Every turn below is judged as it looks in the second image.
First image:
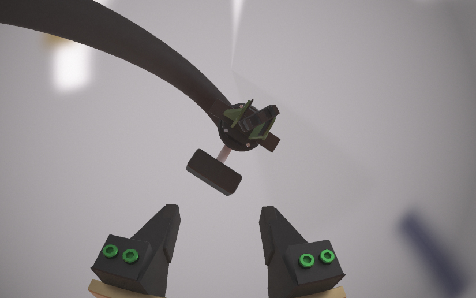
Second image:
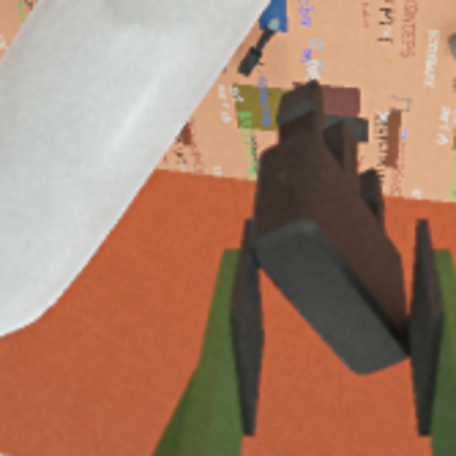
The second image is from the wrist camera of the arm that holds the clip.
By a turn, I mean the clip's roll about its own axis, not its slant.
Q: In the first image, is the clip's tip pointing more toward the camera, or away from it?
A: toward
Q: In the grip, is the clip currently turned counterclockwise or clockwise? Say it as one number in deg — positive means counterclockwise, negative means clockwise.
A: 30
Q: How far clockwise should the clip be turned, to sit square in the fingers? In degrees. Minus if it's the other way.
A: 30
